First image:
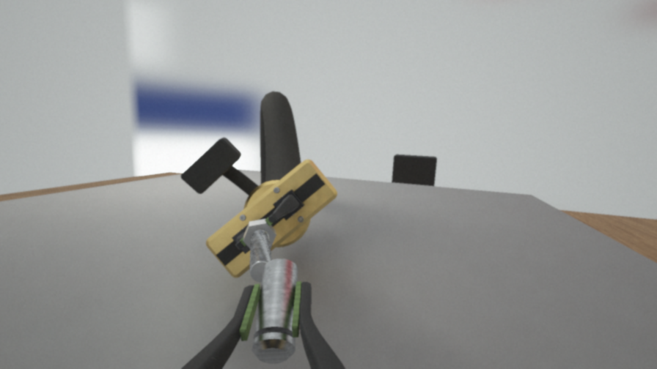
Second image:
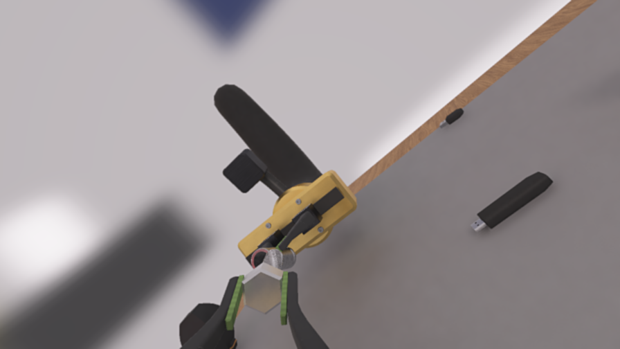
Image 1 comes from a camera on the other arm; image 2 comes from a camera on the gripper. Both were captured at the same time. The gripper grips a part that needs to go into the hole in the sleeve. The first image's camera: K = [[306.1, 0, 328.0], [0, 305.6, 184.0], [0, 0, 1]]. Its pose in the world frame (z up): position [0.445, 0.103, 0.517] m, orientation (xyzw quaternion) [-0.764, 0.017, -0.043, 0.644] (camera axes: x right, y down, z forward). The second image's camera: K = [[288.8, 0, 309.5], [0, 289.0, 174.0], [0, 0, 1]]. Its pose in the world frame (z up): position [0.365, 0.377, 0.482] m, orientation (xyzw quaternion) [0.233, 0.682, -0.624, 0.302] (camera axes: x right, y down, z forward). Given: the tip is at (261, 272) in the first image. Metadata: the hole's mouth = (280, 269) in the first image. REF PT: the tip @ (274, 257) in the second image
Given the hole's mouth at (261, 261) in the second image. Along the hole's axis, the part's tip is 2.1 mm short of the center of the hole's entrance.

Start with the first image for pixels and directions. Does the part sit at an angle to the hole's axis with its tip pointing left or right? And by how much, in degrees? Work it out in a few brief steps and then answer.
Tip at (261, 272)
30 mm back along its center line: (260, 244)
If it were straight, that would be at (268, 223)
The difference has a component of 6.4 px left
At about 1.99 px/mm, that's 6.4 / 1.99 = 3.2 mm
Its tail end leans asin(3.2 / 30) = 6° that way, so its tip points right
=> Right, 6 degrees

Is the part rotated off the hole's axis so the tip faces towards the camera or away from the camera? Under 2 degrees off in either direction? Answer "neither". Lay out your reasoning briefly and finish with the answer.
Tip at (261, 272)
30 mm back along its center line: (260, 244)
If it were straight, that would be at (268, 223)
The difference has a component of 17.6 px away from the camera
At about 1.4 px/mm, that's 17.6 / 1.4 = 12.6 mm
Its tail end leans asin(12.6 / 30) = 25° that way, so its tip points towards the camera
=> Towards

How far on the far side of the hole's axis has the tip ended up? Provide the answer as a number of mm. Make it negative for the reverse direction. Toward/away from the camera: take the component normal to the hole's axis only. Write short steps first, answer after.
The first image: tip at (261, 272), hole at (280, 269)
The second image: tip at (274, 257), hole at (261, 261)
Let g be the gap along the axis, d the offset away from the first image's camera, and s the offset to the right in the first image
s ≈ -7.8 mm
In the first image it looks -1.6 mm out along the axis: 0.78 g - 0.63 d - 0.02 s = -1.6
In the second image it looks -0.9 mm across the axis (down is positive): 0.77 d + 0.64 s = -0.9
Solving: g = 2.0 mm, d = 5.3 mm
=> 5.3

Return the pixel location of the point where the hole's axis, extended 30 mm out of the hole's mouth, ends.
(285, 220)

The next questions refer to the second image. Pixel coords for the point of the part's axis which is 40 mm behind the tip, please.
(265, 284)

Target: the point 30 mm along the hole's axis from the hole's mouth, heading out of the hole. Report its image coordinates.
(228, 265)

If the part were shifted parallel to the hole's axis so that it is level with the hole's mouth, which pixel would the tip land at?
(276, 257)

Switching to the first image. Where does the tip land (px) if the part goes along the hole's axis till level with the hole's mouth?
(260, 276)
